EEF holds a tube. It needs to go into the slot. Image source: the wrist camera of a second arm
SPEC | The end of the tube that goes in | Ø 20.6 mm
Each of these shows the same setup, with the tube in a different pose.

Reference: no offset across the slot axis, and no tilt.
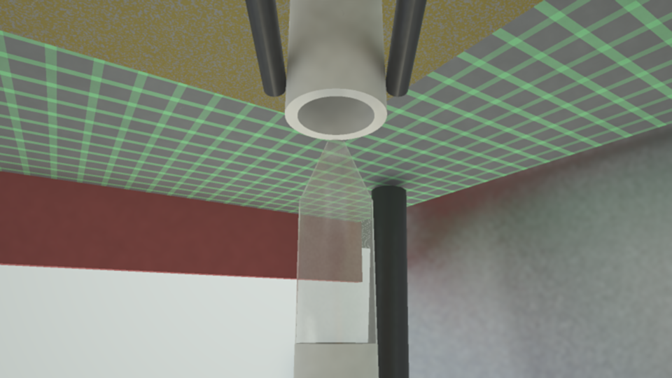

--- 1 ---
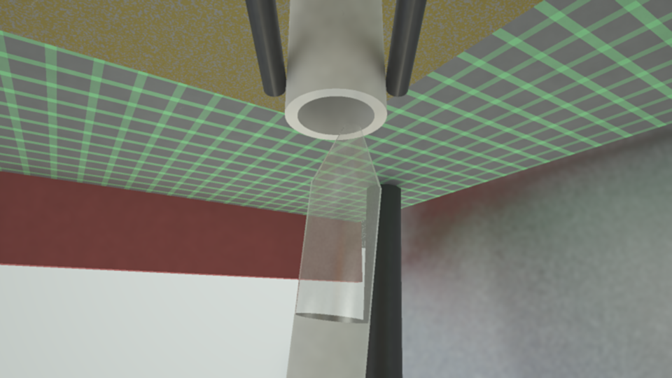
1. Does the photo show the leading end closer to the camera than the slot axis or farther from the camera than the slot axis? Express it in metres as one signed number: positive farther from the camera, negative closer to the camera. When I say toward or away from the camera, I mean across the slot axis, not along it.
0.0010

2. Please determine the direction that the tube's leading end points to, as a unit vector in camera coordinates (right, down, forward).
[0.11, -0.97, 0.22]

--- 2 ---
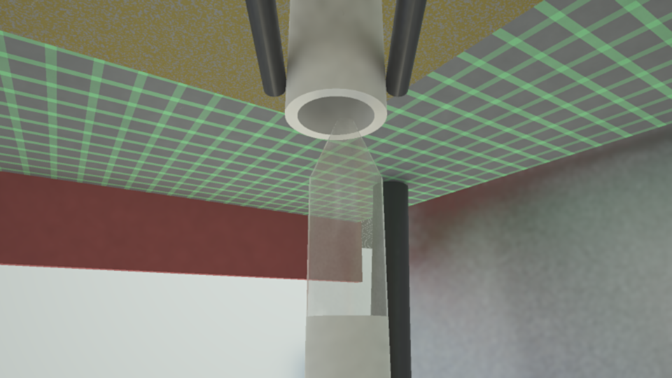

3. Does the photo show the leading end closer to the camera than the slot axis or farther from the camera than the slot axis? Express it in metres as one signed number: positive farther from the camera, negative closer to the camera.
-0.0012

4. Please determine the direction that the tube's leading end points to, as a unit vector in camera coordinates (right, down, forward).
[0.00, -0.94, 0.33]

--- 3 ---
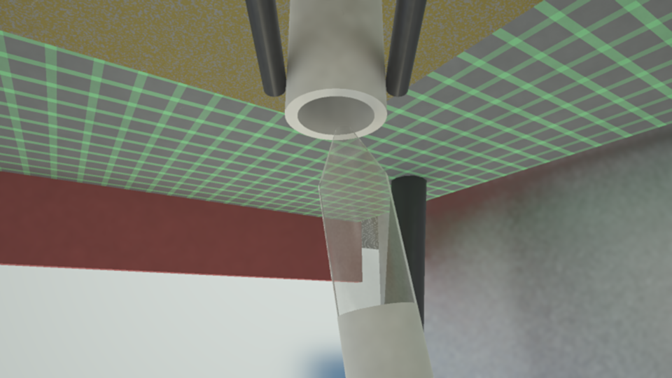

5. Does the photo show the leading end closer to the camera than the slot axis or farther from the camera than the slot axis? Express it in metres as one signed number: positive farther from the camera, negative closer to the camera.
0.0051

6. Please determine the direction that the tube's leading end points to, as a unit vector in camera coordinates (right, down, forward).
[-0.15, -0.90, 0.42]

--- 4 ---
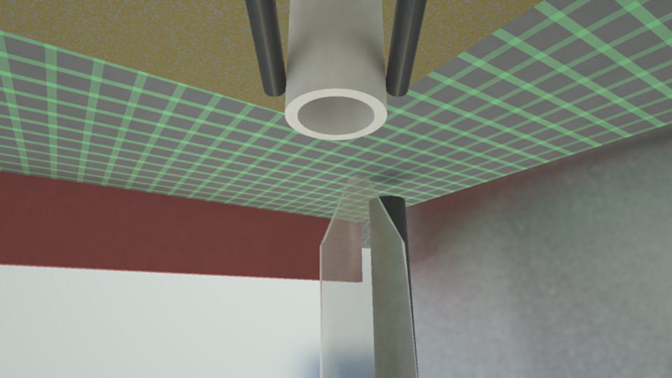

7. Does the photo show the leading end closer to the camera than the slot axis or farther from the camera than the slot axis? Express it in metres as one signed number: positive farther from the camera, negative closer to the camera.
-0.0083

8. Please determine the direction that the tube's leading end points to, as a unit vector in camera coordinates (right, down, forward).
[-0.02, -0.90, 0.43]

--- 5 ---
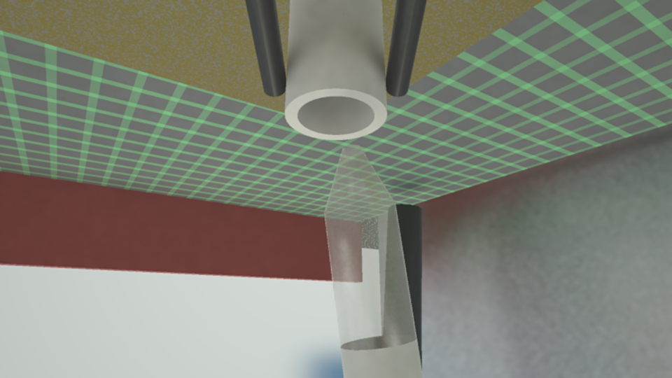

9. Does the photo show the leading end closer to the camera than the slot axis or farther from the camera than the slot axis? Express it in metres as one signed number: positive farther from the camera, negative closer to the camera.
0.0018

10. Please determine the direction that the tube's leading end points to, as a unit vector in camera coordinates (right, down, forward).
[-0.12, -0.97, 0.21]
